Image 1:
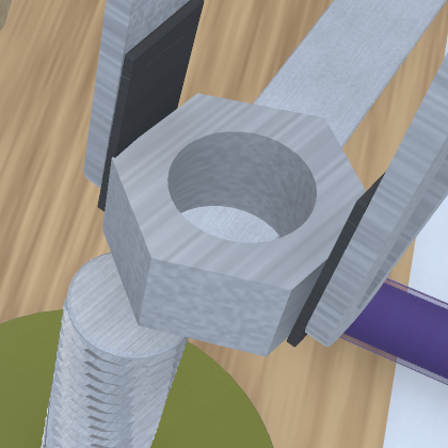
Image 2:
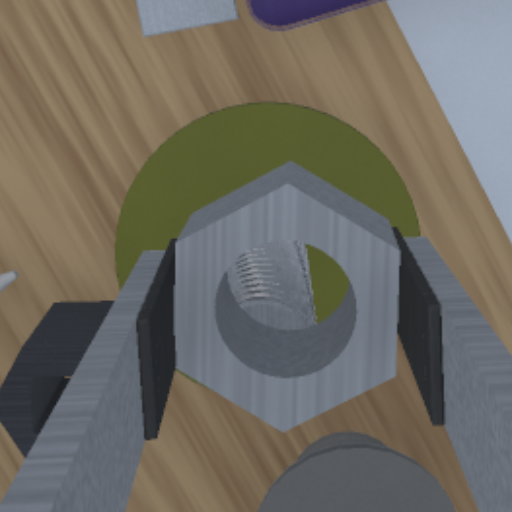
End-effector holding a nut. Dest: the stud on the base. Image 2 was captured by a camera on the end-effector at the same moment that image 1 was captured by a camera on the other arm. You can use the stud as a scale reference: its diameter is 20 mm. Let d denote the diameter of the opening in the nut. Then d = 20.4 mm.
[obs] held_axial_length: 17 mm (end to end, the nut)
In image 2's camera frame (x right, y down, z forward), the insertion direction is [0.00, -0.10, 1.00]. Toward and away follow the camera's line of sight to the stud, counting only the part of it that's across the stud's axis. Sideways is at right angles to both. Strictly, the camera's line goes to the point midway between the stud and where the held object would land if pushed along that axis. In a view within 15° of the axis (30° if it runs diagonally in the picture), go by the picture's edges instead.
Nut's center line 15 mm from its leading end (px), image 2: (285, 304)
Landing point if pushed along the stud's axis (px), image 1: (219, 261)

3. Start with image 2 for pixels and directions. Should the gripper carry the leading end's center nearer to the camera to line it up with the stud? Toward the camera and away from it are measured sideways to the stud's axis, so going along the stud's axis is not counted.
No

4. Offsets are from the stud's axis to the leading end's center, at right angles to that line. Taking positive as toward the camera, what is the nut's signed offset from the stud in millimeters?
+15.2 mm
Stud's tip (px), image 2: (261, 356)
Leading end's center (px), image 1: (221, 257)
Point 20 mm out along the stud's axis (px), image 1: (150, 222)
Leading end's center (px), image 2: (288, 270)
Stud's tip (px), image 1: (131, 300)
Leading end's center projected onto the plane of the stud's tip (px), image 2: (288, 268)

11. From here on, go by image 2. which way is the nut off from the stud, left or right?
right

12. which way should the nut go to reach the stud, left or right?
left

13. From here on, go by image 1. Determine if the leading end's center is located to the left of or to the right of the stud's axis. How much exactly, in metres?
Right, 0.0109 m

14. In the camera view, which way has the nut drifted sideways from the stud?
To the right
